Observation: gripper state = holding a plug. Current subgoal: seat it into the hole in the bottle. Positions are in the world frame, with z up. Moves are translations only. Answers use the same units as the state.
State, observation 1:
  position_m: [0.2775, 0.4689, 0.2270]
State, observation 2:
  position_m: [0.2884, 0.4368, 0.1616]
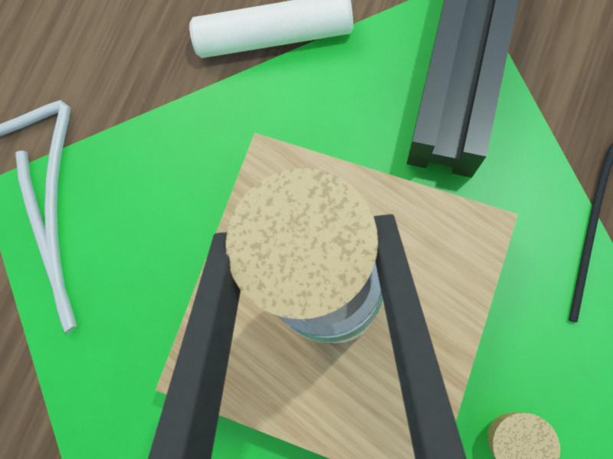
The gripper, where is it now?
[0.2884, 0.4368, 0.1616]
